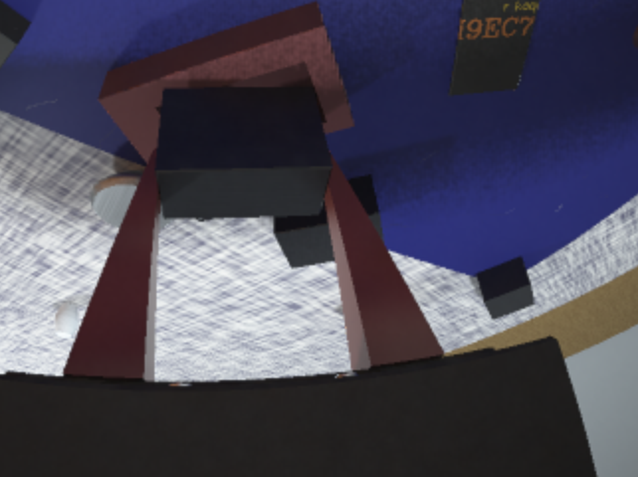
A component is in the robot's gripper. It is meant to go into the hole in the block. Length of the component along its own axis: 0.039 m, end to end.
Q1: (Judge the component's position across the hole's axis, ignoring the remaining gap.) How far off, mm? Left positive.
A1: 2 mm

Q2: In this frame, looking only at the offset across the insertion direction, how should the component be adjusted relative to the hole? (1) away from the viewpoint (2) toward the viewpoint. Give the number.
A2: 1

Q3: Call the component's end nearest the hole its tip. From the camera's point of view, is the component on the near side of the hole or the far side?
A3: The near side.

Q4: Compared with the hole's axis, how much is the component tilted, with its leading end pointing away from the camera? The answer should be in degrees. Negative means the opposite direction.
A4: 0

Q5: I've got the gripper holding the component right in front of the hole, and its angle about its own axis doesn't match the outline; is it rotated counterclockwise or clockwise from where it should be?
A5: It's rotated 23° clockwise from where it should be.
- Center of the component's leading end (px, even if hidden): (237, 112)
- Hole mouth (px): (242, 114)
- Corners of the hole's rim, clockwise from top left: (154, 107), (305, 61), (327, 122), (190, 159)
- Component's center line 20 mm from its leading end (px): (240, 151)
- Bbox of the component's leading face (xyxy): [165, 86, 310, 136]
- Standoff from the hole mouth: 5 mm
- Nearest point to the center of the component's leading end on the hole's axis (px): (242, 123)
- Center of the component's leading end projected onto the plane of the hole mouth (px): (237, 103)
